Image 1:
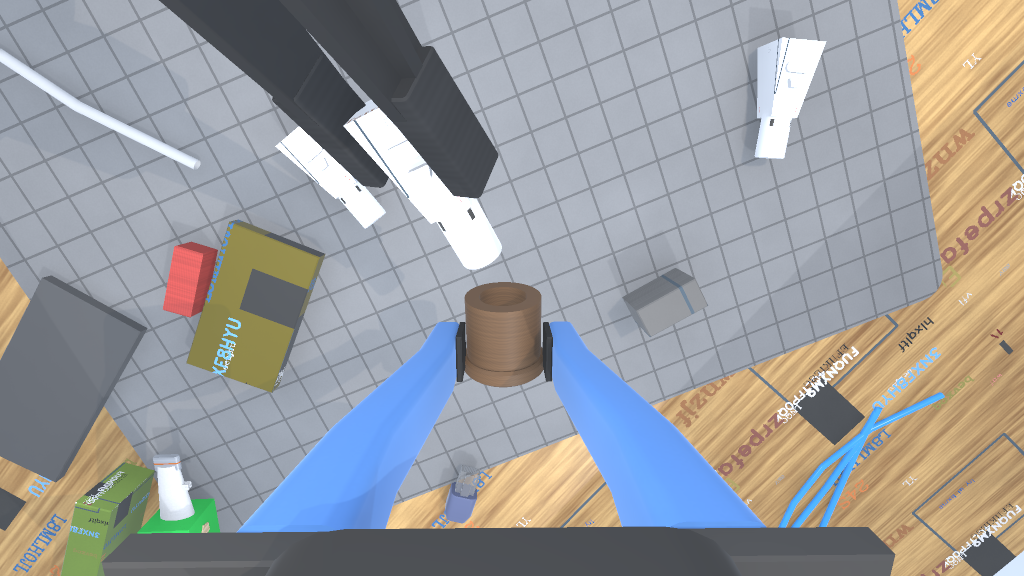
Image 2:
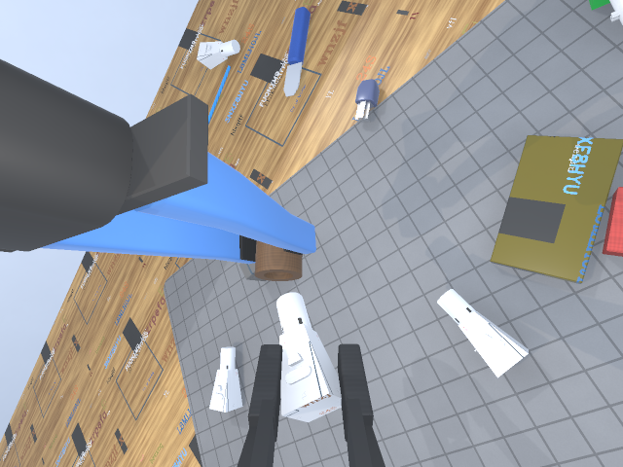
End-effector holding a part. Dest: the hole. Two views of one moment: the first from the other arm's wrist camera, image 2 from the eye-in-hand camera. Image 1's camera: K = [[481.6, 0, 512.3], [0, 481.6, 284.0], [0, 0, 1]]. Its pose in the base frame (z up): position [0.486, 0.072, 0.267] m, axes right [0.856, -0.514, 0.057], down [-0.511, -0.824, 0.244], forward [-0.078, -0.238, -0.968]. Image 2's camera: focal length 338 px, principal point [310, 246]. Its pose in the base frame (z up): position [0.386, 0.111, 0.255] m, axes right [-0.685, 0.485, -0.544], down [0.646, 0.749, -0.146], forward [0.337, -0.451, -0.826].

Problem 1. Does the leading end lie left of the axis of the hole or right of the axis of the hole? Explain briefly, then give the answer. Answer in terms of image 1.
Leading end at [483, 256], hole at [503, 296]
Gap along the axis ≈ 13.5 mm
Pushed straight in, it lands at [484, 294]
Its miss has a component of 18.6 px left
Scale that way ≈ 3.0 px/mm
Offset = 18.6 / 3.0 = 6.2 mm
Answer: left
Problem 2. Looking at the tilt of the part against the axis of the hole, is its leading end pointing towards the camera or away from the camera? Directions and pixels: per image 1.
away
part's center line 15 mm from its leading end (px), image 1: [461, 218]
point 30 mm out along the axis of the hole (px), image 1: [501, 206]
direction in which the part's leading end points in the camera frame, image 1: [0.42, 0.74, 0.52]
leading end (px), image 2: [289, 300]
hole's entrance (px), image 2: [278, 275]
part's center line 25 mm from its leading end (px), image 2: [300, 343]
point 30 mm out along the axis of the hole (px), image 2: [276, 333]
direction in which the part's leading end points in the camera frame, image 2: [-0.26, -0.71, 0.66]
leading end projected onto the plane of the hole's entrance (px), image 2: [289, 274]
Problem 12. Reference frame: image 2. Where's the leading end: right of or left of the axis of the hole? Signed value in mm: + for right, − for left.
5.9
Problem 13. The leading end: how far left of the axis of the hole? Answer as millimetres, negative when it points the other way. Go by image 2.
-5.9
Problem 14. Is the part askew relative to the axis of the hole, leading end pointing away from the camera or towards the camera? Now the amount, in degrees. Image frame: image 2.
25° away
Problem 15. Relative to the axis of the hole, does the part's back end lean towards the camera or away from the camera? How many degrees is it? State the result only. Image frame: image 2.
25° towards
